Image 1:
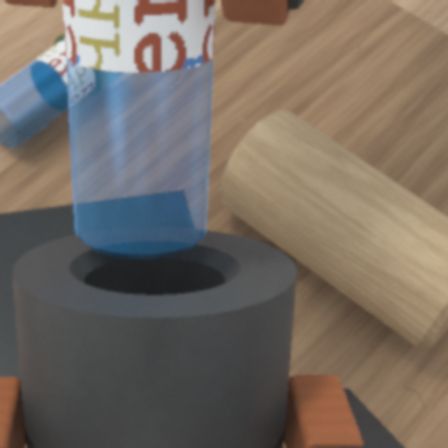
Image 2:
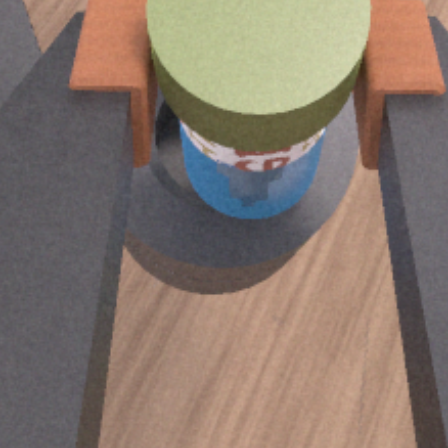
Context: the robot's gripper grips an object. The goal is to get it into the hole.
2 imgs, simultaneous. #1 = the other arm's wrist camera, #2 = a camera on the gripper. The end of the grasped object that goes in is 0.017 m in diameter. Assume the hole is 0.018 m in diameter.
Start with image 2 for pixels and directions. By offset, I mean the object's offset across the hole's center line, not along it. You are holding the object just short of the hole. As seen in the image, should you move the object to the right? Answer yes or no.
No
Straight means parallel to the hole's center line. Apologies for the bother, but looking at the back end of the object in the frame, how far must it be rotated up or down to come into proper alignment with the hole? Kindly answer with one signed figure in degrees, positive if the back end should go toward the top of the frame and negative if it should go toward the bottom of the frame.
-6°
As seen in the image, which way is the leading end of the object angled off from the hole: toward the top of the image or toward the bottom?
bottom
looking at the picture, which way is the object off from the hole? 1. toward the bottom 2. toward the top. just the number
1
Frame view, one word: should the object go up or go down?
up
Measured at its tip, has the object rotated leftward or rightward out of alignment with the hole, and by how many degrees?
Rightward, 3°
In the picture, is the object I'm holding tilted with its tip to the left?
No
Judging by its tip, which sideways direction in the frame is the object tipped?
Right
